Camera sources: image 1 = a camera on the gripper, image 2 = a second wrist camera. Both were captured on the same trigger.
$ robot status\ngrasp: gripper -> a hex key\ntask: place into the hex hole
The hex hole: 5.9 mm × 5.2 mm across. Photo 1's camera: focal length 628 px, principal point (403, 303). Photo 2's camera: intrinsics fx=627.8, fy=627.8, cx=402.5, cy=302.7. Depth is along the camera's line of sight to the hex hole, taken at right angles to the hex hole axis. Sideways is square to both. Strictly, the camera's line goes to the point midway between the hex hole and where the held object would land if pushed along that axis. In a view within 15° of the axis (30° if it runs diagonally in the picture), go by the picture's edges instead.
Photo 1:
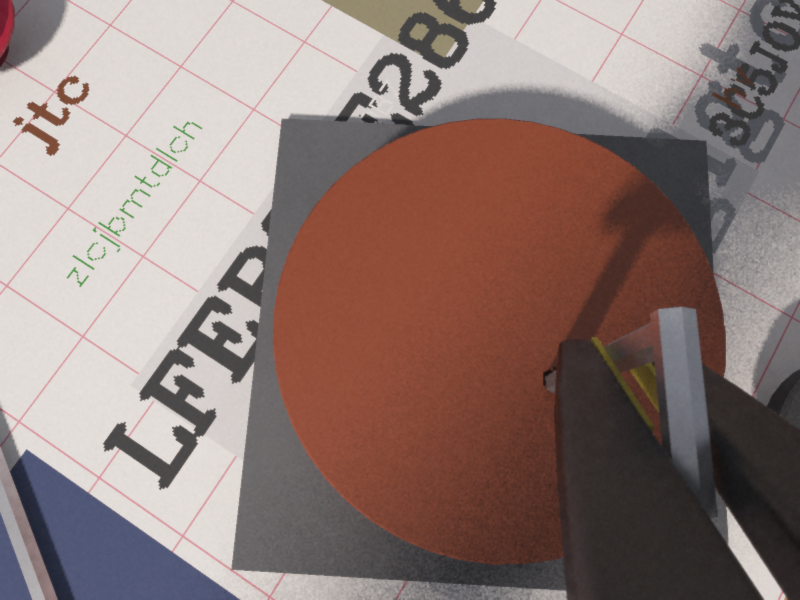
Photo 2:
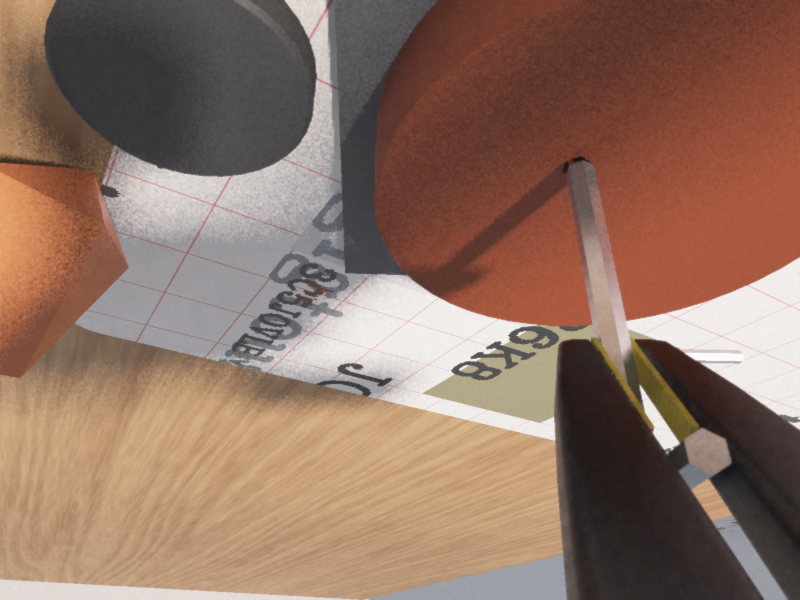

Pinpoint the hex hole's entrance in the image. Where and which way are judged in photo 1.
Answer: (554, 378)
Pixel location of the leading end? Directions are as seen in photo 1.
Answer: (556, 382)
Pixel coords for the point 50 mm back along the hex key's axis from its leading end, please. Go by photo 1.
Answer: (631, 350)
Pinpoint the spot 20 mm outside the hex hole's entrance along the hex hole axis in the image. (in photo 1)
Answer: (577, 368)
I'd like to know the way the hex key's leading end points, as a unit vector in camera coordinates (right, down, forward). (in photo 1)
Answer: [0.00, 0.22, 0.97]
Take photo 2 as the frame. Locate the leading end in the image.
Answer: (579, 168)
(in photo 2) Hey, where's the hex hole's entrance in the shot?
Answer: (576, 166)
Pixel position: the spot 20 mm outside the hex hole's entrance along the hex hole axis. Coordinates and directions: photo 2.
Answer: (591, 245)
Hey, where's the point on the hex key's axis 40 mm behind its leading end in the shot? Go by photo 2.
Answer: (613, 343)
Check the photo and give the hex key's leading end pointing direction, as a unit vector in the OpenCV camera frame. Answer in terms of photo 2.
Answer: [0.00, -0.86, 0.51]
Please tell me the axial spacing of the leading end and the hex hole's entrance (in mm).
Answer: 2 mm
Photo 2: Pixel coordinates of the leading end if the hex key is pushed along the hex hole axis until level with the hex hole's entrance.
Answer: (578, 163)
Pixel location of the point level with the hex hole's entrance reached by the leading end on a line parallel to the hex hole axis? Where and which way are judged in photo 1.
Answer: (554, 383)
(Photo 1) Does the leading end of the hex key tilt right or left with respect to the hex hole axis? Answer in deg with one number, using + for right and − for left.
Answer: 0
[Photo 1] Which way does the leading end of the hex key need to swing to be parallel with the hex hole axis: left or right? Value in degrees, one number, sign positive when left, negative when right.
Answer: 0
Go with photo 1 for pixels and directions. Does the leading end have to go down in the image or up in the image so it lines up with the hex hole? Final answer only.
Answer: up
